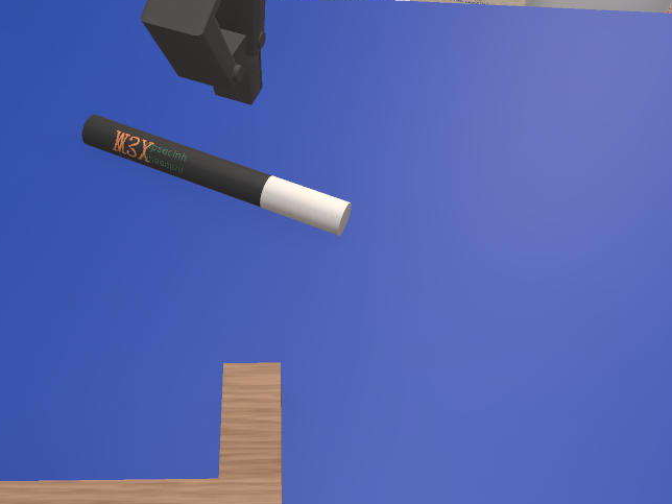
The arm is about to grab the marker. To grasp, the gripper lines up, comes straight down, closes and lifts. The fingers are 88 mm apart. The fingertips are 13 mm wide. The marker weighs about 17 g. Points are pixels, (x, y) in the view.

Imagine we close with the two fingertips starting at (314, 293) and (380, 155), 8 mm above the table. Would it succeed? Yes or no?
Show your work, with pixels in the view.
Way in: clear.
The fingers overlap it by 9 mm from their tips.
Width at the pads: 15 mm
Once gripped, the pads press on it head-on.
Weight: about 17 g
Center of mass: (212, 172), 69 mm horizontally from the middle of where it's gripped
The pads can hold that.
Answer: Yes
